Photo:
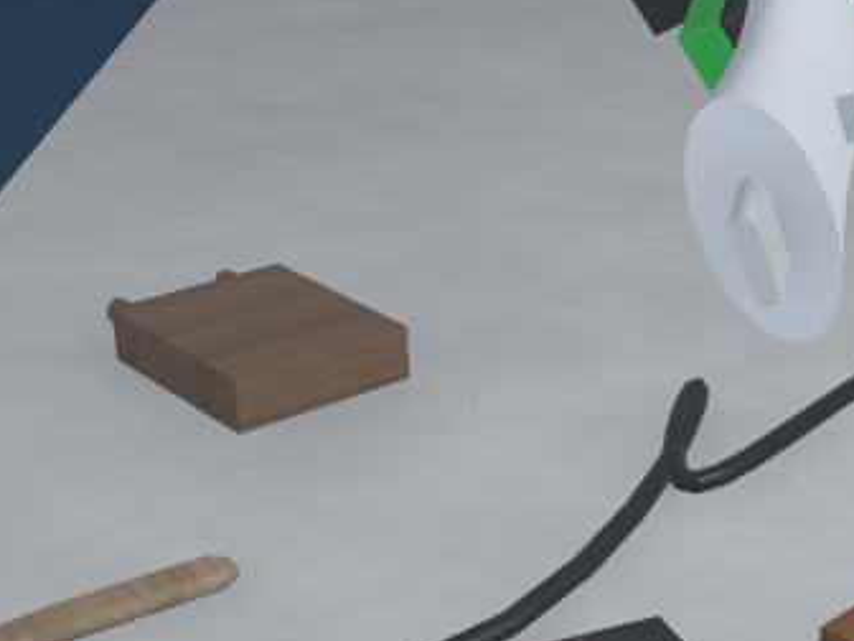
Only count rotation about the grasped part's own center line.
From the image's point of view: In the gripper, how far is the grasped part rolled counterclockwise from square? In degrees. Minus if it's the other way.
-13
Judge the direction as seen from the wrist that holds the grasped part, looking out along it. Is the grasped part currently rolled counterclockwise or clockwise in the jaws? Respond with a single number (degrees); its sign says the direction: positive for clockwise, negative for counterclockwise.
-13
